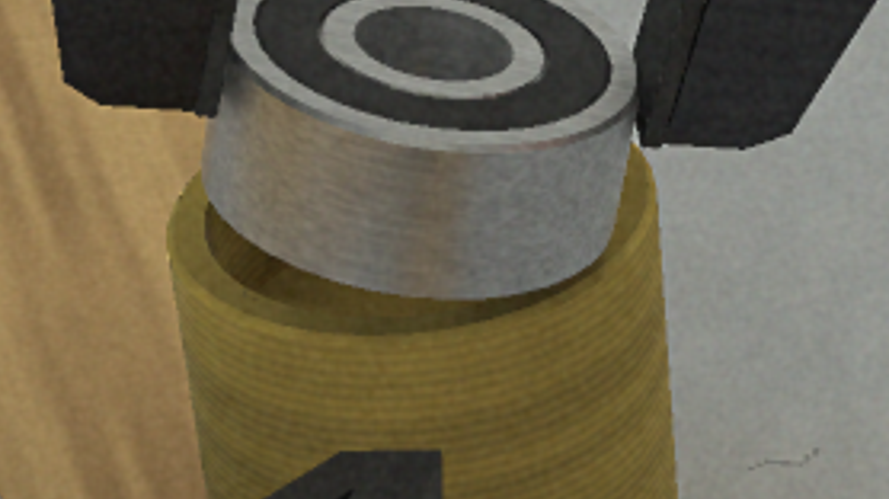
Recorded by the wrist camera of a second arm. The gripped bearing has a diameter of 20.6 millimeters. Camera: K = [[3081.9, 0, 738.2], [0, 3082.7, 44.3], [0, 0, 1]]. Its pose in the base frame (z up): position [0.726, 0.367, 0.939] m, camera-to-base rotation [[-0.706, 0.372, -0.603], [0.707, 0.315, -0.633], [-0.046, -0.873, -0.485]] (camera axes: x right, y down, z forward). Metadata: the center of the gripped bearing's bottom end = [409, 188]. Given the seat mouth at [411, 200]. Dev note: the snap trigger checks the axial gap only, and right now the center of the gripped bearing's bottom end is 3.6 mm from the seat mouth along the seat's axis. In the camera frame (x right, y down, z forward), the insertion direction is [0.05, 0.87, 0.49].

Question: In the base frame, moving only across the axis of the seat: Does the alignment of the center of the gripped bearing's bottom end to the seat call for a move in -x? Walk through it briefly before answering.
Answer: Move right ≈ 0.0 mm, along [-0.81, 0.59, 0.00]
Move away from the camera ≈ 4.8 mm, along [-0.59, -0.81, 0.00]
x: 0.0 × -0.81 + 4.8 × -0.59 = -2.8 mm
=> yes

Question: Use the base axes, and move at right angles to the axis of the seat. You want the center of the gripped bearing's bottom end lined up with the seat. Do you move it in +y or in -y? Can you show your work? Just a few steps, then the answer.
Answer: Move right ≈ 0.0 mm, along [-0.81, 0.59, 0.00]
Move away from the camera ≈ 4.8 mm, along [-0.59, -0.81, 0.00]
y: 0.0 × 0.59 + 4.8 × -0.81 = -3.9 mm
=> -y

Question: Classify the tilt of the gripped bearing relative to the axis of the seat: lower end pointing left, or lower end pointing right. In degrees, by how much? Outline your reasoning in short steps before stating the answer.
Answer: Lower end at [409, 188]
10 mm back along its center line: [439, 8]
If it were straight, that would be at [389, 10]
The difference has a component of 50.5 px right
At about 20.9 px/mm, that's 50.5 / 20.9 = 2.4 mm
Its rear end leans asin(2.4 / 10) = 14° that way, so its lower end points left
=> left, 14°

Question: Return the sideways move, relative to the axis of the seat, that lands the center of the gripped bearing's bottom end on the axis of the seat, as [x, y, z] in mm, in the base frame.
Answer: [-2.9, -3.8, 0.0]

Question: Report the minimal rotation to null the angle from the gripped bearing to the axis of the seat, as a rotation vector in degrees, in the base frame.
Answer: [7, 12, 0]

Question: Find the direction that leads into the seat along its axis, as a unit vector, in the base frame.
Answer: [0.00, 0.00, -1.00]

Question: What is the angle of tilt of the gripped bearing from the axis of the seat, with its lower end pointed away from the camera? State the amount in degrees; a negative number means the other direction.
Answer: -1

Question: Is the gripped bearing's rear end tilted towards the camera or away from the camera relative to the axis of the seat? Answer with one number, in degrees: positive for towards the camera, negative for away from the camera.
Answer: -1

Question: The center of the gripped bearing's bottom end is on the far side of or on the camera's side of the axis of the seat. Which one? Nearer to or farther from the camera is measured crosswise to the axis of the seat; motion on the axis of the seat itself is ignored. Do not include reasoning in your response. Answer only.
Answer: camera's side

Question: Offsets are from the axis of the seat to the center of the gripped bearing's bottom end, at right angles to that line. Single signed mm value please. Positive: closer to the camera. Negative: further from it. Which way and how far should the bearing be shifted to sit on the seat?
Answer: -4.8

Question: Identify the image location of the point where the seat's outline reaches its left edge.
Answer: [203, 225]

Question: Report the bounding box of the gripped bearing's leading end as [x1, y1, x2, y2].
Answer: [201, 89, 613, 299]

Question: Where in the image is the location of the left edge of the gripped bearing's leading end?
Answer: [200, 168]

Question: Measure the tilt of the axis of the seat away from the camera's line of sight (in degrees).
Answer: 59°

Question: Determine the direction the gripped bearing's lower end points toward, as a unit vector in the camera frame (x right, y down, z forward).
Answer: [-0.19, 0.88, 0.43]

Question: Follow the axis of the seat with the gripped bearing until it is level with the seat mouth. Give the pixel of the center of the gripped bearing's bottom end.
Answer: [416, 249]

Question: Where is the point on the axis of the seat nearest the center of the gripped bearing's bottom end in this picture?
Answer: [404, 139]
